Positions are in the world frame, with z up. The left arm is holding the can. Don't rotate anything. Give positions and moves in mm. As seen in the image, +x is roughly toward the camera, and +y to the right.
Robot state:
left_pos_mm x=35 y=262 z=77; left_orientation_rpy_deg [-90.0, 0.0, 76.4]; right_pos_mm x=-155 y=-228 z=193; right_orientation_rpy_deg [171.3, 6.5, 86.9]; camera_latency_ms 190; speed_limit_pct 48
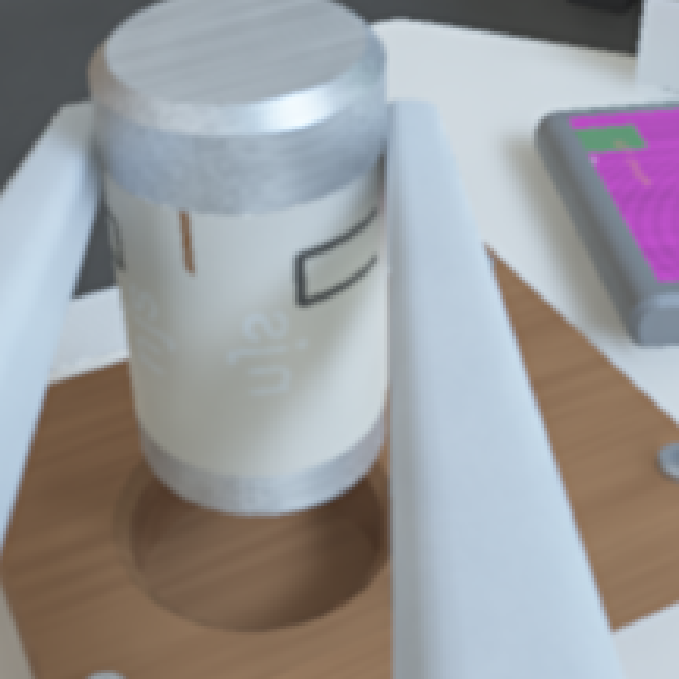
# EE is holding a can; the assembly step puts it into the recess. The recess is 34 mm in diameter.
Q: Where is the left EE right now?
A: x=35 y=262 z=77
